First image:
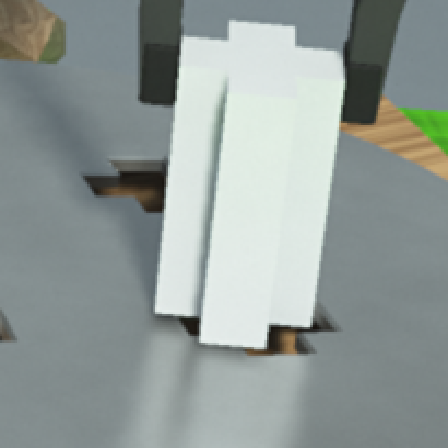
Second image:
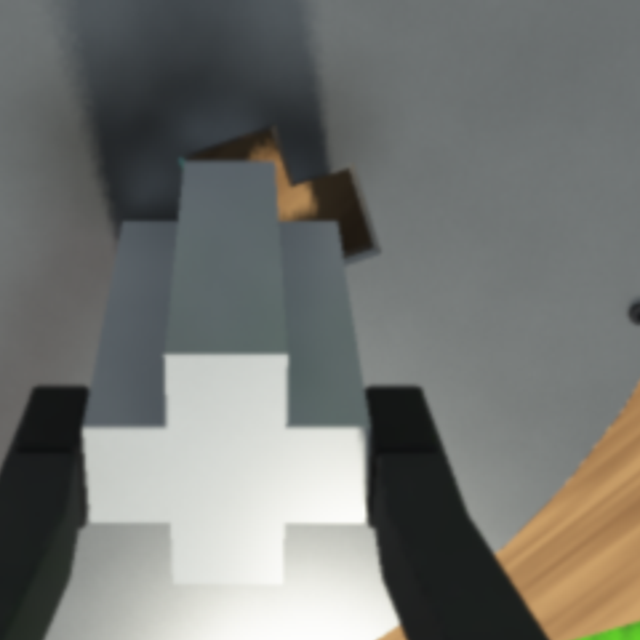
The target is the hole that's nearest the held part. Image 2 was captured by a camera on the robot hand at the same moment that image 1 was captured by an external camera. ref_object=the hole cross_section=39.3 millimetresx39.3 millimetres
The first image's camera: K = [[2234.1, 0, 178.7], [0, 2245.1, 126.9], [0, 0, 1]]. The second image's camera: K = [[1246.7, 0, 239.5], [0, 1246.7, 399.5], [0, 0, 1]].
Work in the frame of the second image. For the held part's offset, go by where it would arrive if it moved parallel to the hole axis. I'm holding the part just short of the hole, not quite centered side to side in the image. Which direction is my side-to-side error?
Leftward.

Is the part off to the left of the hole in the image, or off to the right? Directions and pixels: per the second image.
It's off to the left.

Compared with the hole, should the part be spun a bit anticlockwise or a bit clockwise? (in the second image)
anticlockwise

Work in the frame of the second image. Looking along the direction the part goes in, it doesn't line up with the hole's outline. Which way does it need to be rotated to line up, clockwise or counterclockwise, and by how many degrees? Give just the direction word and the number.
counterclockwise 18.8

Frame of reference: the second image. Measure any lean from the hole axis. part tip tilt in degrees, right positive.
2.7

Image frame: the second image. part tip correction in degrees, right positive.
-2.7

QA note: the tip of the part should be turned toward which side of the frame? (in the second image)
Left

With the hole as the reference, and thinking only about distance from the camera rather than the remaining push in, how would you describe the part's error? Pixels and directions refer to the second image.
Further from the camera than the target

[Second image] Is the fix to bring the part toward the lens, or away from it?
Toward the lens, 1.1 mm.

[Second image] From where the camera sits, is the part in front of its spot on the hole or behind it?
behind

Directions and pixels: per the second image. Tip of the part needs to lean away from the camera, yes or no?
Yes

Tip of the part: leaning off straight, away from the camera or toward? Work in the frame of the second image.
Toward
